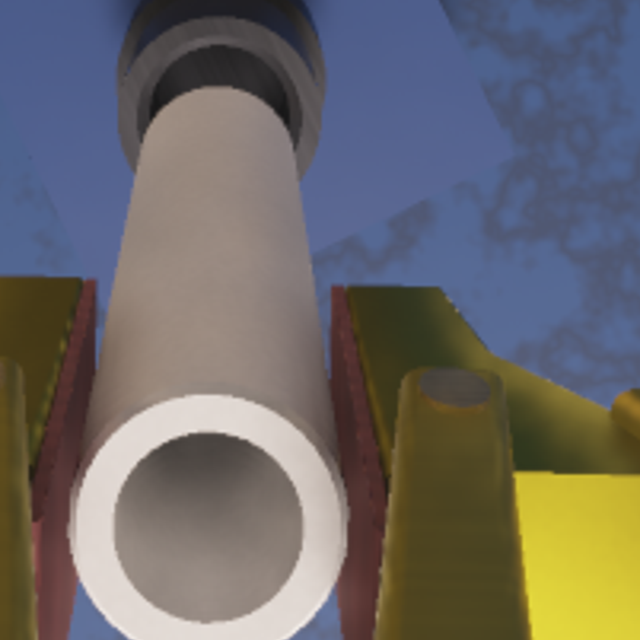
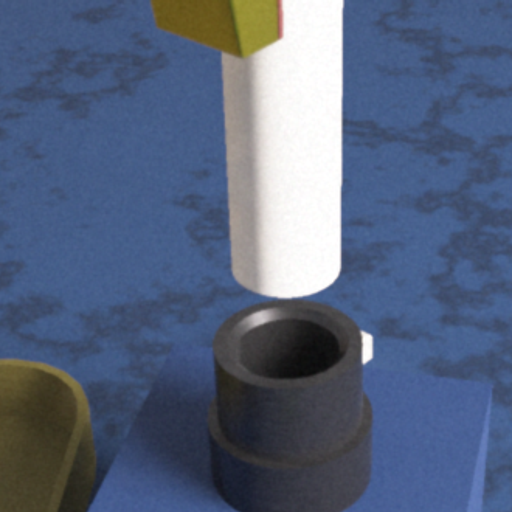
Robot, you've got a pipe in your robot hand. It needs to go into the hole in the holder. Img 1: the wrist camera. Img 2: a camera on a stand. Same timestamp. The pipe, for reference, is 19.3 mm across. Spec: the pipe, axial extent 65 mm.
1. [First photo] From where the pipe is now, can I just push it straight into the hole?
Yes. It's lined up and straight, so slide it straight in.
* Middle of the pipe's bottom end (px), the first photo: (217, 164)
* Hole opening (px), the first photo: (219, 118)
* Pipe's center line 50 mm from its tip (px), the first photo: (211, 397)
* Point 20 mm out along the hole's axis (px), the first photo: (216, 174)
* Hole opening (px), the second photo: (287, 342)
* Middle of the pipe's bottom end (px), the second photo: (285, 266)
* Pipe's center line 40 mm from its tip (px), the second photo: (281, 58)
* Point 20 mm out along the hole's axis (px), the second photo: (285, 251)
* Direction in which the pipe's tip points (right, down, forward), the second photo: [0.02, 0.79, 0.61]
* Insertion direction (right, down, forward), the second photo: [0.03, 0.79, 0.61]
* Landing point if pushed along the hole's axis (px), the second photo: (287, 342)
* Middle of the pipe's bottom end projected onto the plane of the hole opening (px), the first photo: (219, 118)
